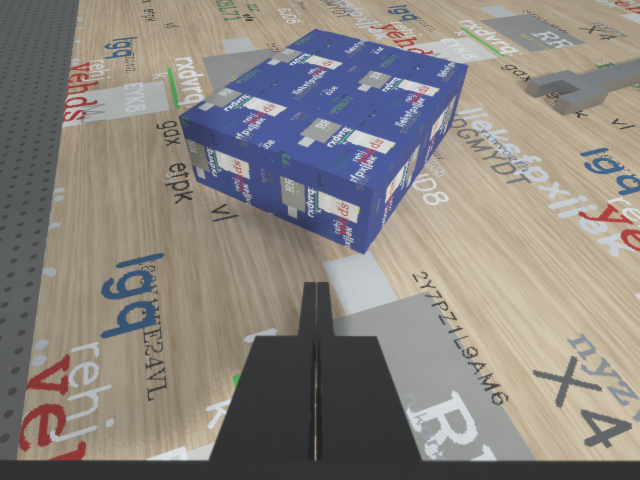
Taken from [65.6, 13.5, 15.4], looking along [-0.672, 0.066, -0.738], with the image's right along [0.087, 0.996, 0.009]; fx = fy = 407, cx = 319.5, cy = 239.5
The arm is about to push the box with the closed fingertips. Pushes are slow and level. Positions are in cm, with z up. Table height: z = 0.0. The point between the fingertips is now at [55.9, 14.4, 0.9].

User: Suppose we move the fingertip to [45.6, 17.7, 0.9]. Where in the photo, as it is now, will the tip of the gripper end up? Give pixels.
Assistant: [358, 154]

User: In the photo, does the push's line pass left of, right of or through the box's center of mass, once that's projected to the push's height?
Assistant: Right of it

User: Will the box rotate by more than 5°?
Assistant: Yes.

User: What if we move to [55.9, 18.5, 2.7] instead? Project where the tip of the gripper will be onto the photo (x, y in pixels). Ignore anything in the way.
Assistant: [420, 270]
